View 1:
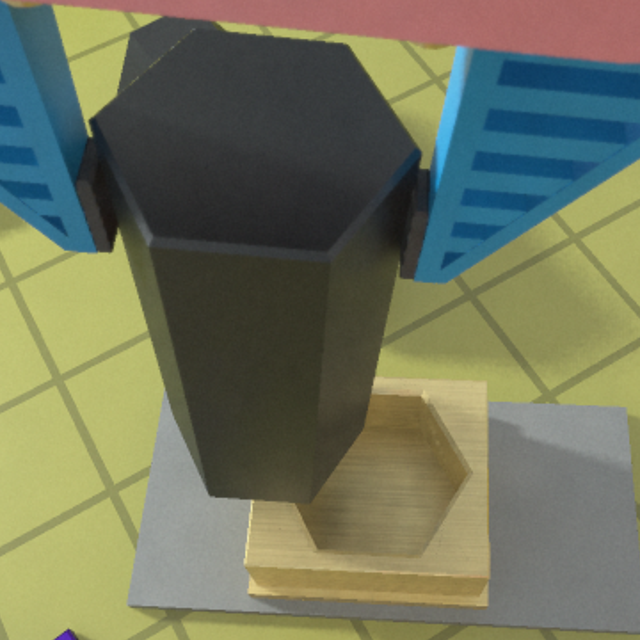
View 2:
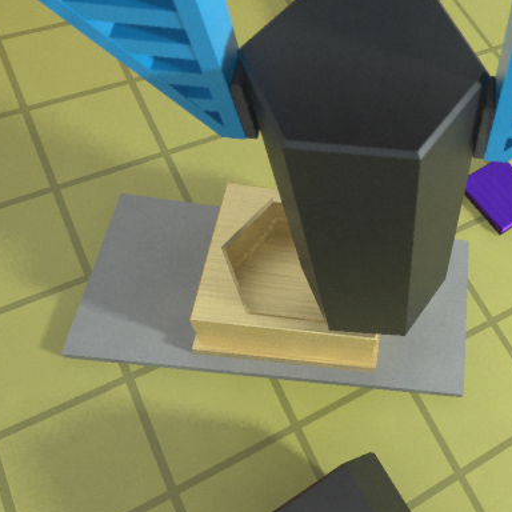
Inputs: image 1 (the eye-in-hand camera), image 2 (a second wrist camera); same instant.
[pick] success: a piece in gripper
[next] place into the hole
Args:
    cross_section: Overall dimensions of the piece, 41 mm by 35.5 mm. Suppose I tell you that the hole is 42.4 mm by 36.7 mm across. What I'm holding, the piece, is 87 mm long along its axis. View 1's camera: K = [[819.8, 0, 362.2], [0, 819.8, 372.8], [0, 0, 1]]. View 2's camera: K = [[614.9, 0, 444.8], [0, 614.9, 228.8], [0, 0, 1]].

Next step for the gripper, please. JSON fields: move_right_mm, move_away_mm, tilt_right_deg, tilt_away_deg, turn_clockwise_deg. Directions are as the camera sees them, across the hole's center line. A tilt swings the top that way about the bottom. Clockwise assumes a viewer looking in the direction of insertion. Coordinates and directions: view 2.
{"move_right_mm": -22.0, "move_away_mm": 7.6, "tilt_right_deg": 6, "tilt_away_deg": 2, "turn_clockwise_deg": 0}
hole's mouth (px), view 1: [371, 468]
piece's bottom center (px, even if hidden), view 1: [268, 423]
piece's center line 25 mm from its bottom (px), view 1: [266, 369]
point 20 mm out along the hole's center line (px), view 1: [370, 434]
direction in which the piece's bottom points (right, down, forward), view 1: [-0.08, 0.46, 0.88]
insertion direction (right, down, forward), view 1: [0.02, 0.44, 0.90]
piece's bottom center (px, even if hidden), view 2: [373, 274]
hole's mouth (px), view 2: [298, 257]
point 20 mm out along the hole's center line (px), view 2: [297, 224]
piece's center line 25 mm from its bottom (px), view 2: [372, 234]
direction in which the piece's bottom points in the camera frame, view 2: [-0.08, 0.46, 0.88]
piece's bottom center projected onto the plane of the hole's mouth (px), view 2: [371, 286]
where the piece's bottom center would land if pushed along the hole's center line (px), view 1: [273, 437]
